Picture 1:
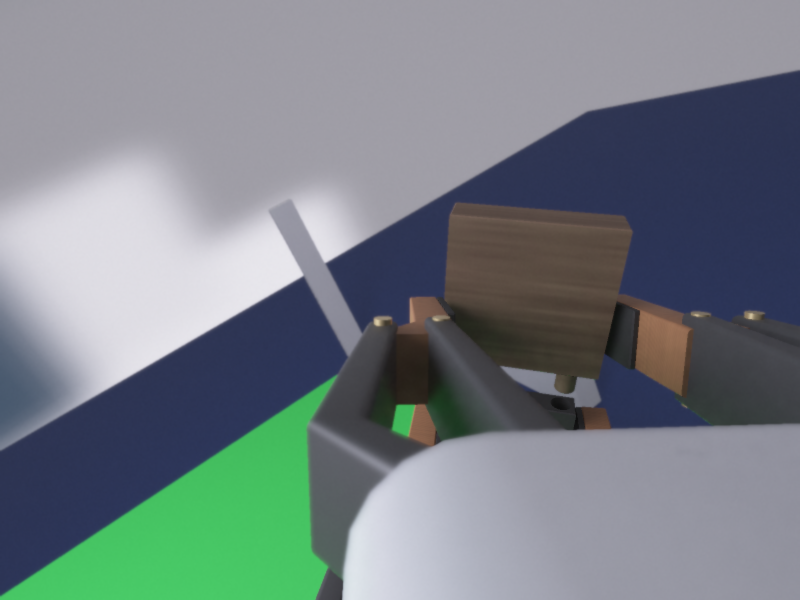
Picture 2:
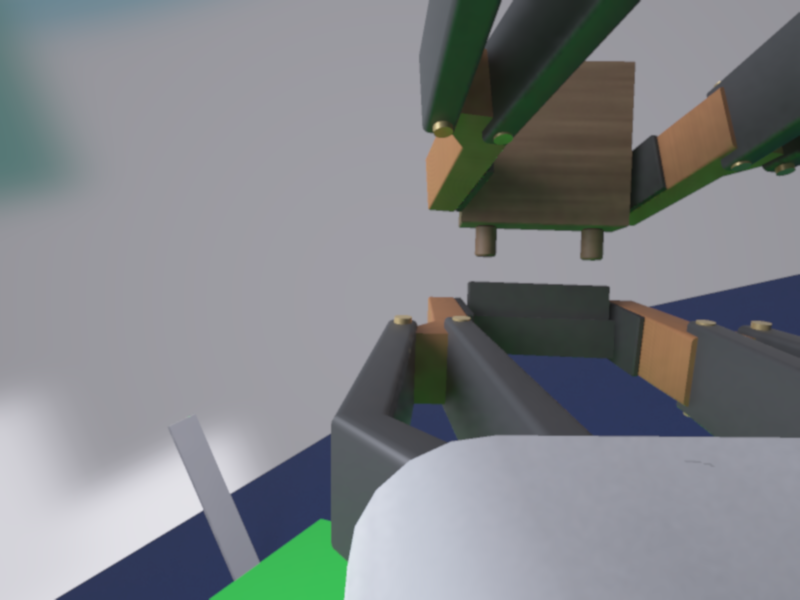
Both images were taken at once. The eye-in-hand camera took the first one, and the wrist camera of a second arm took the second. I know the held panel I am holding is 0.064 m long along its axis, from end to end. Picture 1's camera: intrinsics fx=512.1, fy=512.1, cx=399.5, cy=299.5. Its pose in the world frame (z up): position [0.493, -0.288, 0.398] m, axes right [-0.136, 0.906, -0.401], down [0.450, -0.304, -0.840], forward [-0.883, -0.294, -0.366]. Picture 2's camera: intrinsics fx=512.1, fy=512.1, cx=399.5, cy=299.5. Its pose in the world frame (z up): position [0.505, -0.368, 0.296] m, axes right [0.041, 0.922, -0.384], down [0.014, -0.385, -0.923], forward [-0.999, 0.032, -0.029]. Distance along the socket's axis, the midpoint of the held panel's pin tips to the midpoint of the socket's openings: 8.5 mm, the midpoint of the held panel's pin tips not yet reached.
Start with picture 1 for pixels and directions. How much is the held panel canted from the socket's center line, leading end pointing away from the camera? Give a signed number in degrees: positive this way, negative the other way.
0
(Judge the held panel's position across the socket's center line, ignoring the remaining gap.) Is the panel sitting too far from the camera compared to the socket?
No
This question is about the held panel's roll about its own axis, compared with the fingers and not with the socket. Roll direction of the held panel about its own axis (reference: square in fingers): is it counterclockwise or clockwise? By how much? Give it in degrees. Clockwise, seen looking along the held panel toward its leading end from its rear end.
Clockwise, 17°
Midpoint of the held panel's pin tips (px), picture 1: (514, 381)
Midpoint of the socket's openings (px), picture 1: (512, 396)
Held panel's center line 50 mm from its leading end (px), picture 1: (532, 255)
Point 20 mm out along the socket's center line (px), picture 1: (518, 352)
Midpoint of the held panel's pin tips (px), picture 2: (538, 258)
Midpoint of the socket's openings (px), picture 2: (536, 283)
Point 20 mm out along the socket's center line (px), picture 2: (538, 225)
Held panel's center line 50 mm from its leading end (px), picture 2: (543, 110)
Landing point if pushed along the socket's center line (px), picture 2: (537, 283)
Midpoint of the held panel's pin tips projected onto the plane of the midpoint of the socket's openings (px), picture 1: (511, 400)
